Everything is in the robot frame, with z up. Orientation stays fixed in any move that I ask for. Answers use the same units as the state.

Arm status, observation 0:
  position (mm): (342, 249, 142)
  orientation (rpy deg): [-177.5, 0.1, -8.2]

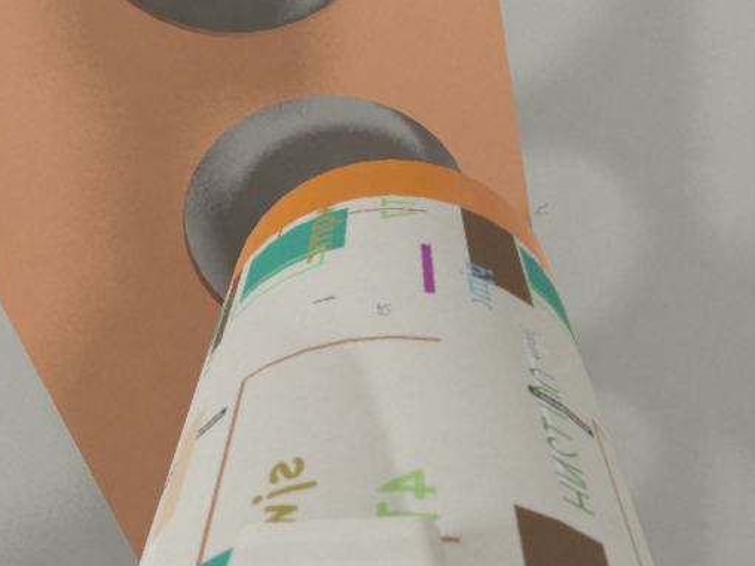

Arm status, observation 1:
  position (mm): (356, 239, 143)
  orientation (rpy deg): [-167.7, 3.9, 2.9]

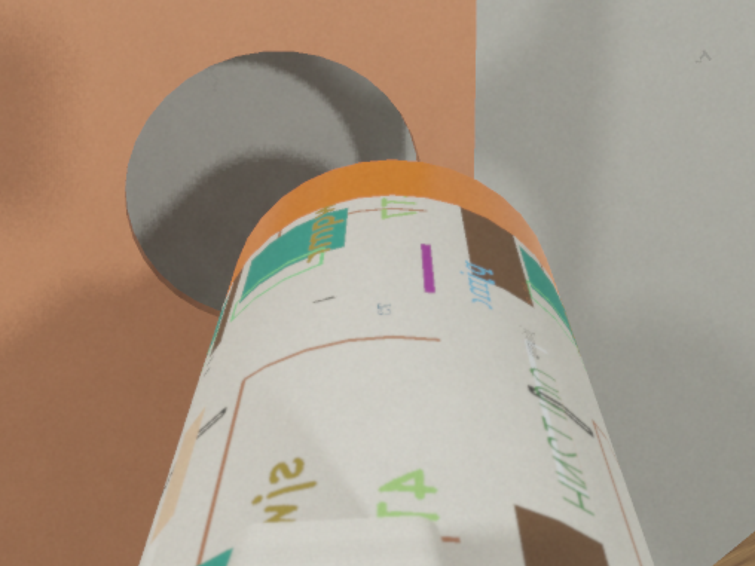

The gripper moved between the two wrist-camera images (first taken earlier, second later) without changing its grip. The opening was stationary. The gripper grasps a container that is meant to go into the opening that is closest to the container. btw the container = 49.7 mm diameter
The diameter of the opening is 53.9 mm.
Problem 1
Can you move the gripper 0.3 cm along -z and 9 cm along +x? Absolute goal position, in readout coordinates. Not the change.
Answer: (446, 239, 140)
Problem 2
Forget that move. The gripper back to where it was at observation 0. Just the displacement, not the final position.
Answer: (-14, 10, -1)
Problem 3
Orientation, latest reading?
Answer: [-167.7, 3.9, 2.9]
